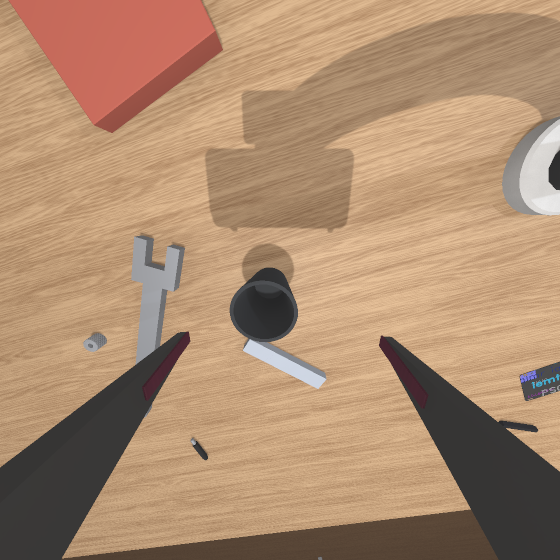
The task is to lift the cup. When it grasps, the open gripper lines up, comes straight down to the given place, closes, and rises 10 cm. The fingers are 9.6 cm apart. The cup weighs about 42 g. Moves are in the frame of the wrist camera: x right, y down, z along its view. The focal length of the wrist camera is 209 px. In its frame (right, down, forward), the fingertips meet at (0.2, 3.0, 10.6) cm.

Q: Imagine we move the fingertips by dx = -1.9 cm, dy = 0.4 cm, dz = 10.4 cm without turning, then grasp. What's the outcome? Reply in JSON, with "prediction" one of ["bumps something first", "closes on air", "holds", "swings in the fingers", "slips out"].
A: {"prediction": "holds"}

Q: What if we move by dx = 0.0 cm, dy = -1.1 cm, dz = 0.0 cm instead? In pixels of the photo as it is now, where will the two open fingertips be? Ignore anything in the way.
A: (189, 315) and (379, 319)

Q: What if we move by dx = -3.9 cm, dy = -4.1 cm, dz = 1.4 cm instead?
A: (131, 258) and (298, 260)

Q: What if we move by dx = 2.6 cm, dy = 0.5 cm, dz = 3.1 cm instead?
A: (249, 331) and (396, 335)

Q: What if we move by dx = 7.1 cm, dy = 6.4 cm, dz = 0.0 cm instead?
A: (329, 460) and (522, 467)

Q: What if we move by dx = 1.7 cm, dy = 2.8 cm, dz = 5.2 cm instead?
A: (242, 354) and (370, 357)

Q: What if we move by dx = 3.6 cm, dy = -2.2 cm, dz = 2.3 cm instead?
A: (264, 291) and (421, 293)
